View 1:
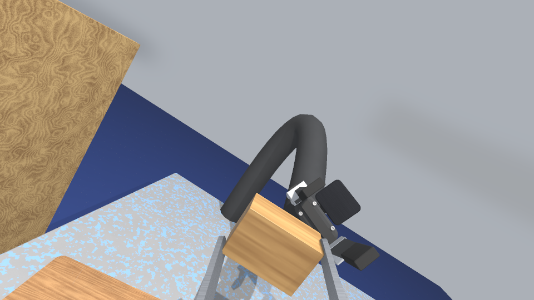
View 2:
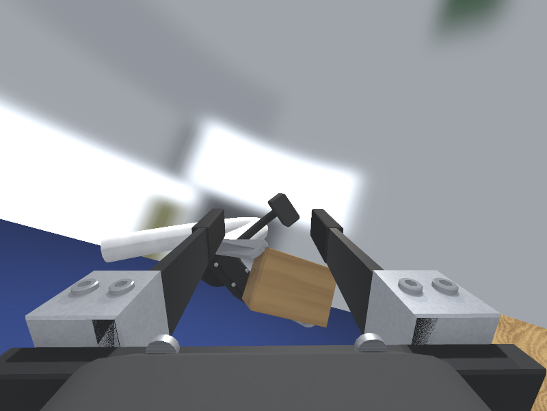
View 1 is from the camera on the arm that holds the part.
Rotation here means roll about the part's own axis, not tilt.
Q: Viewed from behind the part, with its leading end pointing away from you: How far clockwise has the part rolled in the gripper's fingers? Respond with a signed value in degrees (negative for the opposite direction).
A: 31
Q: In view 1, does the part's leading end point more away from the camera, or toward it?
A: Away
